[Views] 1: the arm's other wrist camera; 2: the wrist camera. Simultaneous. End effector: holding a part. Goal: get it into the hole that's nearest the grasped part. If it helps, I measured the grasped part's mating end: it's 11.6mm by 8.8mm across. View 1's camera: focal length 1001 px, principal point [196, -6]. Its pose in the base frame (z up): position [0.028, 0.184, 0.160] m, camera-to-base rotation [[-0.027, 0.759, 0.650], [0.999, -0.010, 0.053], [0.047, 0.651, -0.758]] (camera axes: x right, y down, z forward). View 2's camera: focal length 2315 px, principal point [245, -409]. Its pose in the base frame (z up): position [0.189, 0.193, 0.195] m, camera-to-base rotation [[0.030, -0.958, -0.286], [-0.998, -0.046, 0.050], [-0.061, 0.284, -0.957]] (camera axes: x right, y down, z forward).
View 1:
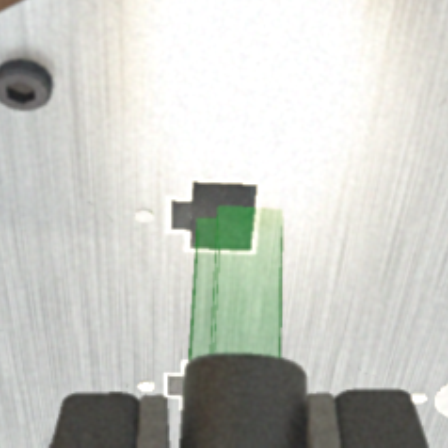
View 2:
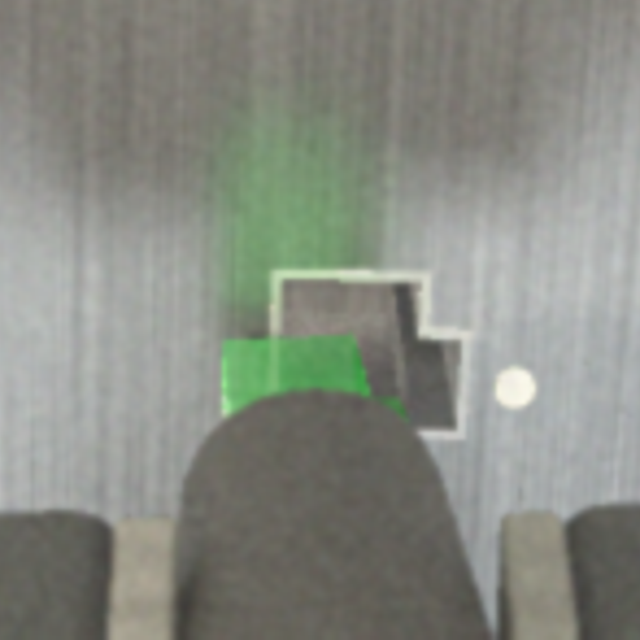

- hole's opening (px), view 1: [222, 217]
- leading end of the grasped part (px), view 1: [250, 227]
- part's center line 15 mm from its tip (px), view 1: [245, 375]
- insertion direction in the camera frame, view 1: [0.03, -0.65, 0.76]
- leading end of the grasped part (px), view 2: [291, 451]
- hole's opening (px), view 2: [346, 382]
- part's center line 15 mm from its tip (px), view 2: [314, 587]
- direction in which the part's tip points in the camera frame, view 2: [-0.05, -0.02, 1.00]
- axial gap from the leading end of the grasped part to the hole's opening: 2.7 mm
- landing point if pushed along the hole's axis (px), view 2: [289, 416]
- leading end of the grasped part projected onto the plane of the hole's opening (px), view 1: [250, 206]
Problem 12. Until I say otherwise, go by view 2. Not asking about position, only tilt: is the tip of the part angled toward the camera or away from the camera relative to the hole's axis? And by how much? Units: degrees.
away, 15 degrees
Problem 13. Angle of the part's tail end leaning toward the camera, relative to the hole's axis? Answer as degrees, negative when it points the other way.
15
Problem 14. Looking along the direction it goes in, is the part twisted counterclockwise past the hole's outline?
Yes.
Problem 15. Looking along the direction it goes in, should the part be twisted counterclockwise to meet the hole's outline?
No.
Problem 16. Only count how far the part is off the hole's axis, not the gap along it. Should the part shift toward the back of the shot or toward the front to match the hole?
Toward the front
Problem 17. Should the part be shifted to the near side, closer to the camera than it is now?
Yes
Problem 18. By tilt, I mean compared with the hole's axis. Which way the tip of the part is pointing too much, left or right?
It points too much to the left.
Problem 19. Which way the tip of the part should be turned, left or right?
It should be turned to the right.
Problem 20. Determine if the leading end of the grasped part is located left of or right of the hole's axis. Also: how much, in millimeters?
left, 3.0 mm
